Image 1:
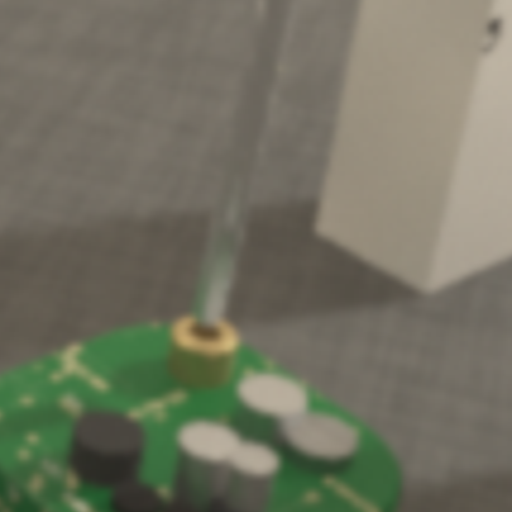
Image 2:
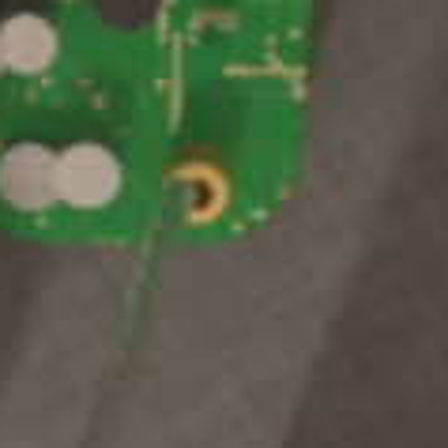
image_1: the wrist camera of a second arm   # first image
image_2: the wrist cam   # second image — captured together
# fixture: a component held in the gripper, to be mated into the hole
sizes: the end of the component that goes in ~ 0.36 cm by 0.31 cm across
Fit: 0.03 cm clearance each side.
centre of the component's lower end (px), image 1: [206, 318]
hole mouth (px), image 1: [205, 331]
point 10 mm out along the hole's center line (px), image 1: [218, 255]
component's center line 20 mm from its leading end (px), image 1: [239, 171]
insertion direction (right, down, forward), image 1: [-0.08, 0.89, 0.45]
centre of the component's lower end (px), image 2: [180, 191]
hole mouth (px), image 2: [196, 195]
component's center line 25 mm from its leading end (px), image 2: [147, 295]
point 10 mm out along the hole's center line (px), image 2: [194, 240]
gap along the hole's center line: 3.5 mm
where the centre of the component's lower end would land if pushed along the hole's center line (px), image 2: [181, 175]
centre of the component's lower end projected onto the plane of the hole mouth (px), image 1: [201, 344]

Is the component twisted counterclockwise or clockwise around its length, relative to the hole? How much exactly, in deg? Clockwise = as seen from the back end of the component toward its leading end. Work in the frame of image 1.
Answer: Hard to tell from this view: probably between 25 degrees clockwise and 3 degrees counterclockwise. A closer look or another angle would help.

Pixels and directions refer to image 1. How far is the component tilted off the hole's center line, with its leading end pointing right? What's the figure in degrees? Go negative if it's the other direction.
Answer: -2

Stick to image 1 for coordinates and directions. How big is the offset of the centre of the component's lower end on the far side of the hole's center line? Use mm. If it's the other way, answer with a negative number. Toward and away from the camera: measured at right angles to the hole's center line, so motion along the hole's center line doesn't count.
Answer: -2.8

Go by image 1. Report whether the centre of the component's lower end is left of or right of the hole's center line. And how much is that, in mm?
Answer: 0.2 mm left

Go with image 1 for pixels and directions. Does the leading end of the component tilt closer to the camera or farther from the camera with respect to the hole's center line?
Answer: farther

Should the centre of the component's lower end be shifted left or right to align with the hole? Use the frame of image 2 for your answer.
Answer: right
